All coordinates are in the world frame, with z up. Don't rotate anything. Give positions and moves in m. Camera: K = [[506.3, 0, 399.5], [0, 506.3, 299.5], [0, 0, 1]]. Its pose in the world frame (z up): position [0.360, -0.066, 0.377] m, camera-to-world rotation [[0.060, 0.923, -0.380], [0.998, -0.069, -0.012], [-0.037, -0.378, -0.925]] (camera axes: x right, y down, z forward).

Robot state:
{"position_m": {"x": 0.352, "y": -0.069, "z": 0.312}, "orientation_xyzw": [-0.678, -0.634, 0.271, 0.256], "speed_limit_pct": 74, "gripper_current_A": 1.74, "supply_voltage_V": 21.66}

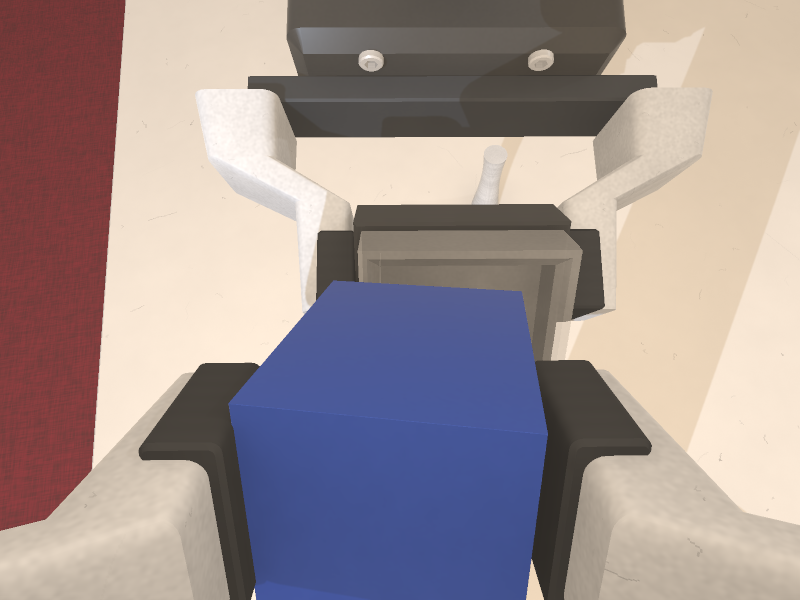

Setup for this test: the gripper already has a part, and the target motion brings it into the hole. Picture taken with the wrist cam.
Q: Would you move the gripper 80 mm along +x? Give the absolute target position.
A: {"x": 0.432, "y": -0.069, "z": 0.312}
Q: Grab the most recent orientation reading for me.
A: [-0.678, -0.634, 0.271, 0.256]
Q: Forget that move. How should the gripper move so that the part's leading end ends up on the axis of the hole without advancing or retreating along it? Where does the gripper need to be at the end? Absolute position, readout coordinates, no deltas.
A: {"x": 0.353, "y": -0.061, "z": 0.311}
